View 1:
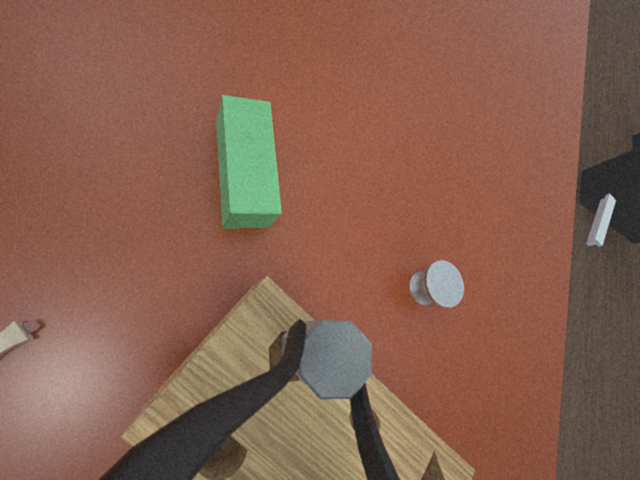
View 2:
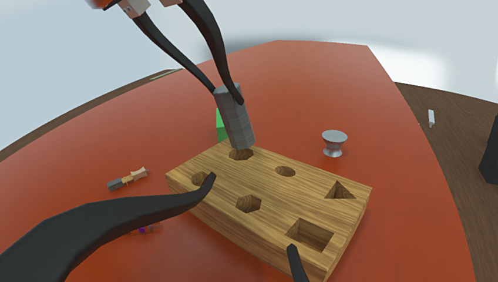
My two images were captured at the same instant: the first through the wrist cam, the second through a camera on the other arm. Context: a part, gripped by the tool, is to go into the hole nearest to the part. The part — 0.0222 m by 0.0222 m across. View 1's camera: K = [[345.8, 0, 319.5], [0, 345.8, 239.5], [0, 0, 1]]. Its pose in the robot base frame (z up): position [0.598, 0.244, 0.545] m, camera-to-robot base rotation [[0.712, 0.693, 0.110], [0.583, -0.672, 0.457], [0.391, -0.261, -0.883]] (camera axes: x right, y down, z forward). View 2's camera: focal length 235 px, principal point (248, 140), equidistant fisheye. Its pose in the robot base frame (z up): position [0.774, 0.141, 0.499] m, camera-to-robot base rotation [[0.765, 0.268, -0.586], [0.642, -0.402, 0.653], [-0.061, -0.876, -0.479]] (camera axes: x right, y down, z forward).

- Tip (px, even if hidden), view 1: (306, 347)
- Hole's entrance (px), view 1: (292, 355)
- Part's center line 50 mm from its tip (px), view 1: (332, 357)
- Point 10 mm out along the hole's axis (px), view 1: (300, 356)
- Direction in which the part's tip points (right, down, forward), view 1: [-0.20, 0.23, 0.95]
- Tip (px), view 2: (244, 143)
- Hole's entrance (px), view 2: (241, 153)
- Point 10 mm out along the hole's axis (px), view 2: (240, 144)
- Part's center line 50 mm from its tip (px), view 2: (227, 93)
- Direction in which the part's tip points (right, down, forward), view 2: [0.26, 0.82, 0.50]
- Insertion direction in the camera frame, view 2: [0.06, 0.88, 0.48]
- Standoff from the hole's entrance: 9.0 mm
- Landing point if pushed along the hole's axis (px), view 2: (244, 151)
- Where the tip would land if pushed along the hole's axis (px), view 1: (299, 347)

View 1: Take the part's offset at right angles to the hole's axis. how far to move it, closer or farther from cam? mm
closer, 3.1 mm

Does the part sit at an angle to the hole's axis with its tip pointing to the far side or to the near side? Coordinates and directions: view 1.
Far side

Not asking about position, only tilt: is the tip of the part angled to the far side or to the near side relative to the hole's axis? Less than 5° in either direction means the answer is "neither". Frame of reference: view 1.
Far side

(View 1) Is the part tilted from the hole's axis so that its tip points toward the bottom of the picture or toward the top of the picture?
Up

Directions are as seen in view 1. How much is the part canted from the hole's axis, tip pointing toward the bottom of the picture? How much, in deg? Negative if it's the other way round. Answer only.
-4
